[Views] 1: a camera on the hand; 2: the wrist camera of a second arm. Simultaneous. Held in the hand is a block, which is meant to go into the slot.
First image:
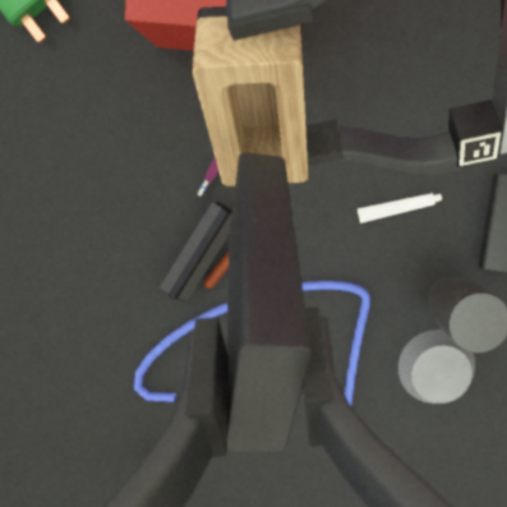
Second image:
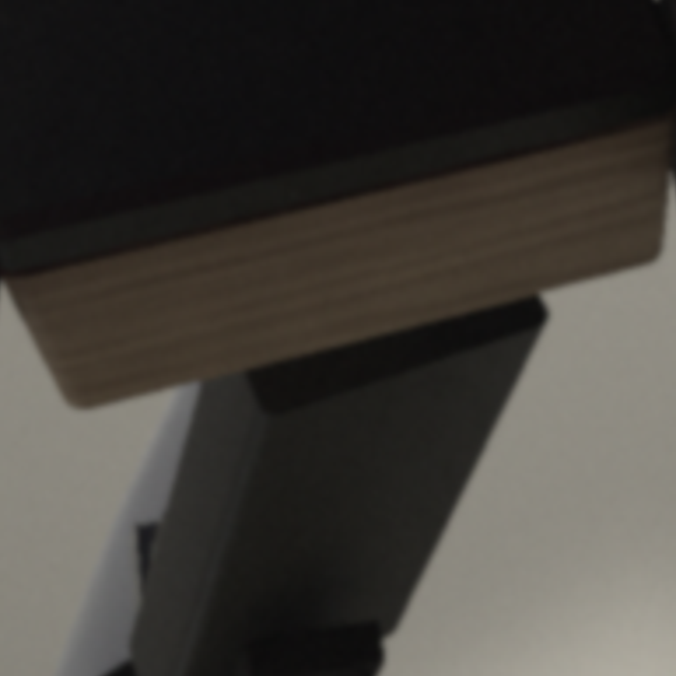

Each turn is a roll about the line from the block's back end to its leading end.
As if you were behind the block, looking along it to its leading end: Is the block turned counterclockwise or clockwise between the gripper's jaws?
Clockwise
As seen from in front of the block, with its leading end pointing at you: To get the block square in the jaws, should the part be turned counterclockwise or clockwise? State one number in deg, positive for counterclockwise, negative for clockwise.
-14
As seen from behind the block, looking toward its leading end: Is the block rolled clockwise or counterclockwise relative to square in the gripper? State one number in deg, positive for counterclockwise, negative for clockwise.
-14
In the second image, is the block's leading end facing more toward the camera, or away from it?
Toward
